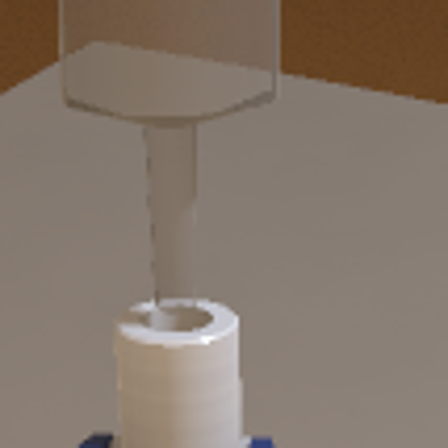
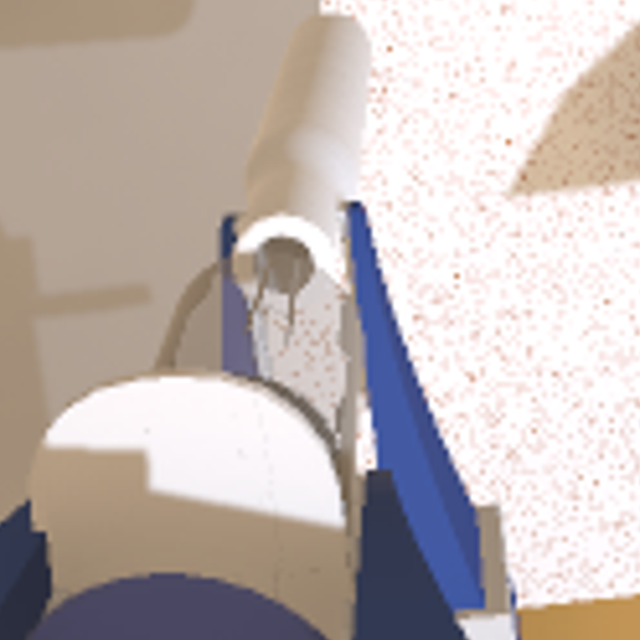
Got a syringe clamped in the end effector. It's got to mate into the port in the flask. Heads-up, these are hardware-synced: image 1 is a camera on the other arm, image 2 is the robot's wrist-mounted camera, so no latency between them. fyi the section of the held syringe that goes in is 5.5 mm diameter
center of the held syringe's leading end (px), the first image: (175, 307)
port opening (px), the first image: (176, 318)
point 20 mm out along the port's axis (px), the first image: (170, 145)
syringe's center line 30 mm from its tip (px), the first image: (168, 40)
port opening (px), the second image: (283, 265)
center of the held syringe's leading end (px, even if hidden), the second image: (282, 268)
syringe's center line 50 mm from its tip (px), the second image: (244, 443)
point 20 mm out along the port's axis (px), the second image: (270, 323)
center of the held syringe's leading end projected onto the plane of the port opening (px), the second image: (283, 265)
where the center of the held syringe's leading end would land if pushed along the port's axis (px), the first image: (176, 318)
